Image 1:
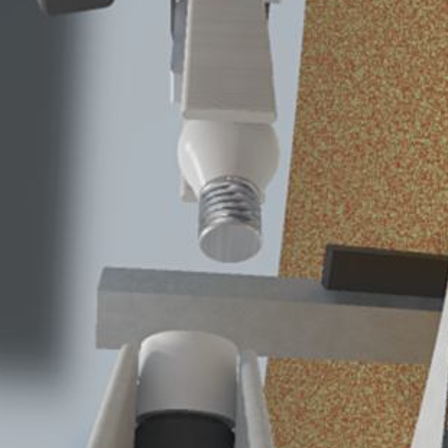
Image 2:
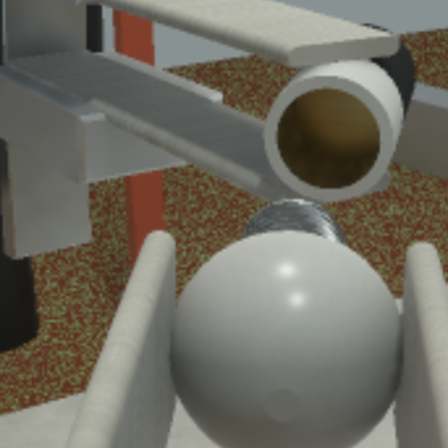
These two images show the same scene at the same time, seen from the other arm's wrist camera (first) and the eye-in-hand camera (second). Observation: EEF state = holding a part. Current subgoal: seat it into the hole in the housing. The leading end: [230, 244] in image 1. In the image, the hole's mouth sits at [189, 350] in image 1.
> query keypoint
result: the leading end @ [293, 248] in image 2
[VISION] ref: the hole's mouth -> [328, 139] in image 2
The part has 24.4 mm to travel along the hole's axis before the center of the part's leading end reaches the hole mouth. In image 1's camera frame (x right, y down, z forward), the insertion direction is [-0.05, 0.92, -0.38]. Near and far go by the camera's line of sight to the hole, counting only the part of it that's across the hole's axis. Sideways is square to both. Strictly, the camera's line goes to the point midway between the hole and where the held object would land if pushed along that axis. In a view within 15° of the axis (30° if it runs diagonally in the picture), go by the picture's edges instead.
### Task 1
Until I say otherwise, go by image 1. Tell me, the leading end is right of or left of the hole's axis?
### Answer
Right
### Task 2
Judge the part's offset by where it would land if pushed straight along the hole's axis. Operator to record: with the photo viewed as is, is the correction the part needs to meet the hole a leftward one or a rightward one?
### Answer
Leftward
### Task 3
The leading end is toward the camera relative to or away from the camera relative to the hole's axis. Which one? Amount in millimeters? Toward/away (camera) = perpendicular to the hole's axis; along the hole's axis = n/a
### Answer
0 mm
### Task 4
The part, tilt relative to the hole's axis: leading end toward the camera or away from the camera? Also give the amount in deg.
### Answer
Toward, 9°
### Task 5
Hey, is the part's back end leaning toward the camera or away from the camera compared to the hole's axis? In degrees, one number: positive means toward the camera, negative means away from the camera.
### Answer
-9
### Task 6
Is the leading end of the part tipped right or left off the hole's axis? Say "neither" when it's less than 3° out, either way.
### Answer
neither
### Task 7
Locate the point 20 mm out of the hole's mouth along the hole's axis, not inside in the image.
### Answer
[194, 261]
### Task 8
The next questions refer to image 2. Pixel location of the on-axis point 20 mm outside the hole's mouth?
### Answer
[305, 182]
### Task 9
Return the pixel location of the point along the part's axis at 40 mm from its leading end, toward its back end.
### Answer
[283, 397]
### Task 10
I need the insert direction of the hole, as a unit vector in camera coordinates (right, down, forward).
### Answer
[0.17, -0.37, 0.91]
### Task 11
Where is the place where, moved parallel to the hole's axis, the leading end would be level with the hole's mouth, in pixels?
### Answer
[322, 187]
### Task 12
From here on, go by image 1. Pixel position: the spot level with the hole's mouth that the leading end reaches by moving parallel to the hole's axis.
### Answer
[227, 351]
